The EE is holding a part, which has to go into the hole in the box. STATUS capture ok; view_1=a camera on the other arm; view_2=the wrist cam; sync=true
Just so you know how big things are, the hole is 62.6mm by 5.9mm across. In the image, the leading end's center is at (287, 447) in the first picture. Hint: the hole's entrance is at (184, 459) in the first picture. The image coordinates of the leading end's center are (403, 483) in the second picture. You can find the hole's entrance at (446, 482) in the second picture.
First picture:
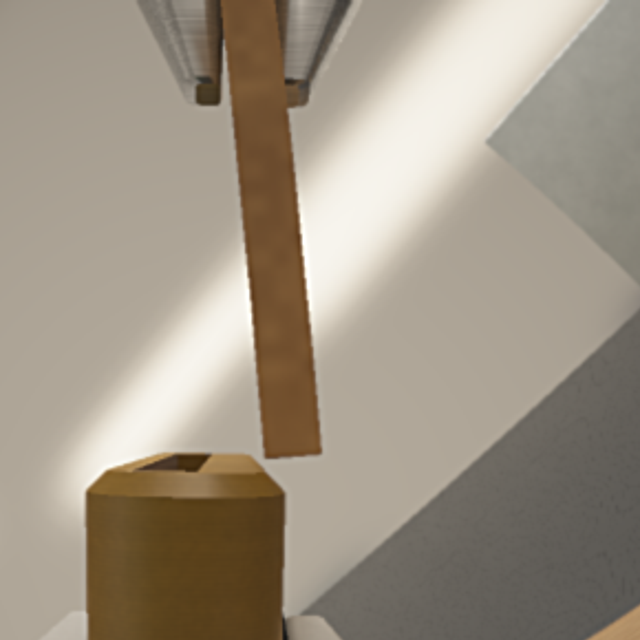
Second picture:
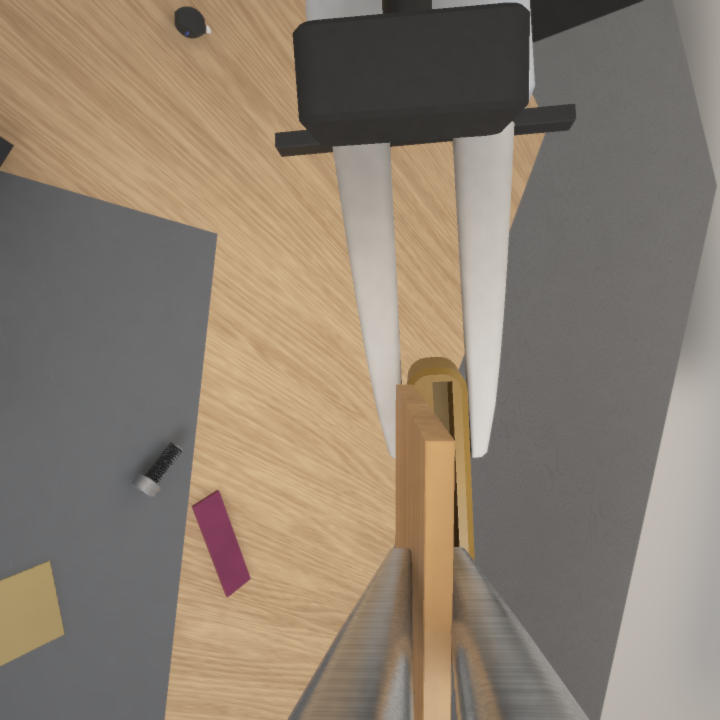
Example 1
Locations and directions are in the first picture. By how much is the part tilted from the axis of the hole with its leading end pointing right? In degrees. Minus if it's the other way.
6.2
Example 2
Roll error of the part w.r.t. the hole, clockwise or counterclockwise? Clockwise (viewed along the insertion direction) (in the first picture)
clockwise
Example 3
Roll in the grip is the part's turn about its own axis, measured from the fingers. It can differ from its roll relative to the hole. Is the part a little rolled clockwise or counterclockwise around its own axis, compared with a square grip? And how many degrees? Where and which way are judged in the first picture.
clockwise, 3.3 degrees
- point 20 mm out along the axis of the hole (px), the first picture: (187, 304)
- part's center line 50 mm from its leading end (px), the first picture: (252, 81)
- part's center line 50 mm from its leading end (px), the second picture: (424, 559)
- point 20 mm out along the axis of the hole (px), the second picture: (451, 506)
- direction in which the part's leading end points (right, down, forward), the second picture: [-0.01, -0.10, 1.00]
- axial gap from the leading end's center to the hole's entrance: 1.8 mm
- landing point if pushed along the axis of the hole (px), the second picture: (403, 481)
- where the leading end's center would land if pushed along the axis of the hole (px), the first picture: (287, 461)
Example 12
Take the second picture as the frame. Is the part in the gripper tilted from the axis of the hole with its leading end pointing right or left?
left
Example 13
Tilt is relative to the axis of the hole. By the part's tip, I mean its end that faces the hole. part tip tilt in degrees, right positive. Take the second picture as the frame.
-6.2
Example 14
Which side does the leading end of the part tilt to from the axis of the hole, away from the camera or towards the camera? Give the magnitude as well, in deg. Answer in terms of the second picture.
away, 0.2 degrees
